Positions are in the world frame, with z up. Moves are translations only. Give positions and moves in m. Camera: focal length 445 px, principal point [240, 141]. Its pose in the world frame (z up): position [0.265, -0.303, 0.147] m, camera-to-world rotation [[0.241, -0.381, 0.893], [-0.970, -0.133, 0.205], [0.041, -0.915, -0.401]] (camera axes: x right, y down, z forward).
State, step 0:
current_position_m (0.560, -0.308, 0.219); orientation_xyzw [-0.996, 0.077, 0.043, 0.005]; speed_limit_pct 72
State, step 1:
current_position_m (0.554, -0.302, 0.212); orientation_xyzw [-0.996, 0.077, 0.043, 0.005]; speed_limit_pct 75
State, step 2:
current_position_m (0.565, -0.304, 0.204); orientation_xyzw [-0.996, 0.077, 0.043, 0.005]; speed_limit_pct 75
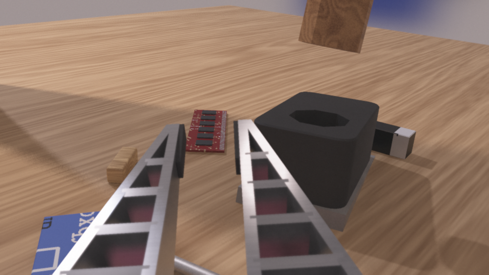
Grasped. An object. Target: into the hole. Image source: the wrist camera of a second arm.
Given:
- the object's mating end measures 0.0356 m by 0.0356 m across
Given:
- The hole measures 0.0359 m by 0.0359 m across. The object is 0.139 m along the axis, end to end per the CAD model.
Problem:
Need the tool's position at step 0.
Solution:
(0.560, -0.308, 0.219)
